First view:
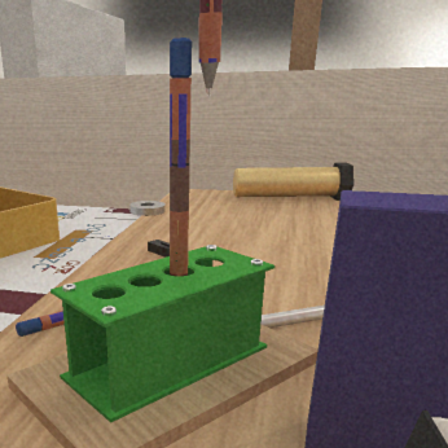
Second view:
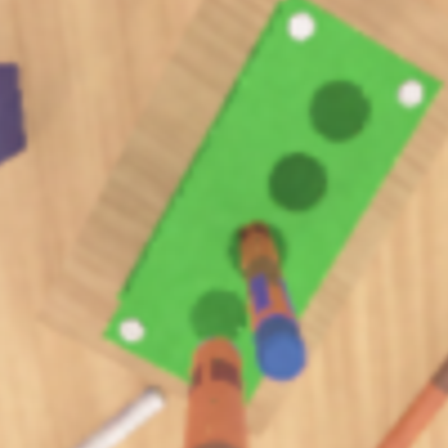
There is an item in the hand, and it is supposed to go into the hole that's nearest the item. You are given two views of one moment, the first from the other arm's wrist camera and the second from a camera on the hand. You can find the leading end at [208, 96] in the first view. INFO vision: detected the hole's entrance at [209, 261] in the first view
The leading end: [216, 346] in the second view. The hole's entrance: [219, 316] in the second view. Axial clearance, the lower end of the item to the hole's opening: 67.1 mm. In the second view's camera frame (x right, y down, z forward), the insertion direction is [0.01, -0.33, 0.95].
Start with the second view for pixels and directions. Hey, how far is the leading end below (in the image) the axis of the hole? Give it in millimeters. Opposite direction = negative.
-12.1

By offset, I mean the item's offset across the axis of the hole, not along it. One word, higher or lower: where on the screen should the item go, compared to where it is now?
lower

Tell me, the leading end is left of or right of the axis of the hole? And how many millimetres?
left, 1.0 mm

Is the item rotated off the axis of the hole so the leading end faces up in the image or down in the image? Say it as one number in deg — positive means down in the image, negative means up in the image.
+4

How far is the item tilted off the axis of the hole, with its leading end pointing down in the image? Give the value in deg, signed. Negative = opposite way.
+4

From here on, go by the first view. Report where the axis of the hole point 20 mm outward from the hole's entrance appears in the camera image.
[210, 216]

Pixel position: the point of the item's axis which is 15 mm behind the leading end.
[209, 49]

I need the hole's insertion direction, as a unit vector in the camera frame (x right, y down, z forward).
[0.02, 0.91, 0.42]

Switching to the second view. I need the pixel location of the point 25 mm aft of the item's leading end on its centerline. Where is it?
[216, 383]

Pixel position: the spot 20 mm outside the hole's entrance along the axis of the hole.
[220, 339]

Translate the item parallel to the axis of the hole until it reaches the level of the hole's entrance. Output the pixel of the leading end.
[215, 265]

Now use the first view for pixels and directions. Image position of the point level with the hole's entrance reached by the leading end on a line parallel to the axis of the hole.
[203, 270]

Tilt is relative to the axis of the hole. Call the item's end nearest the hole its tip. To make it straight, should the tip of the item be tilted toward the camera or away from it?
The tip should be tilted 4° toward the camera.

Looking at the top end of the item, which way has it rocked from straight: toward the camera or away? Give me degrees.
Toward the camera, 4°

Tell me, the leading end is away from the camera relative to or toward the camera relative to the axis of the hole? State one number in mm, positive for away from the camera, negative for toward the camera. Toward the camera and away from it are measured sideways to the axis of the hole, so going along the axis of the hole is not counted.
-11.9
